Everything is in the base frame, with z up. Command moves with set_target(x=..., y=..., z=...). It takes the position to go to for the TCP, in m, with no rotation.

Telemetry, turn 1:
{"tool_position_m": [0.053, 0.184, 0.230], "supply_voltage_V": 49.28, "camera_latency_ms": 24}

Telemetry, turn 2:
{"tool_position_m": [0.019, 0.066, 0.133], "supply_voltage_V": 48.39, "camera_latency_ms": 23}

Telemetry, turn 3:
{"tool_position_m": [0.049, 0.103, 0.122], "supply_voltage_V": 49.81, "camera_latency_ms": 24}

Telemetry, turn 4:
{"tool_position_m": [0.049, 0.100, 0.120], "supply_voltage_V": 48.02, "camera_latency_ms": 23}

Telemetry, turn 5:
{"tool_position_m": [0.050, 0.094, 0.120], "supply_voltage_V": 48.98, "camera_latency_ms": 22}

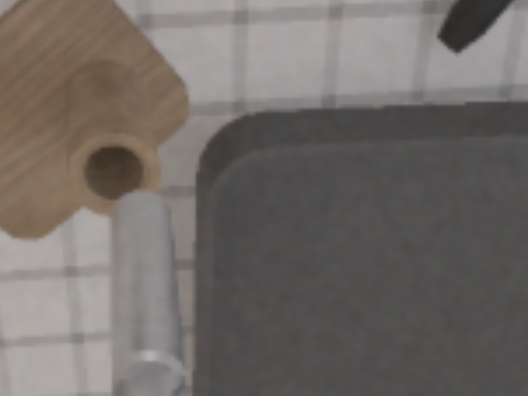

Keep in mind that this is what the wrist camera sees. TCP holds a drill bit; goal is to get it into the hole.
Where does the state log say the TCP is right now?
[0.050, 0.094, 0.120]
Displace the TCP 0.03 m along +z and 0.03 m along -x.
set_target(x=0.020, y=0.094, z=0.150)
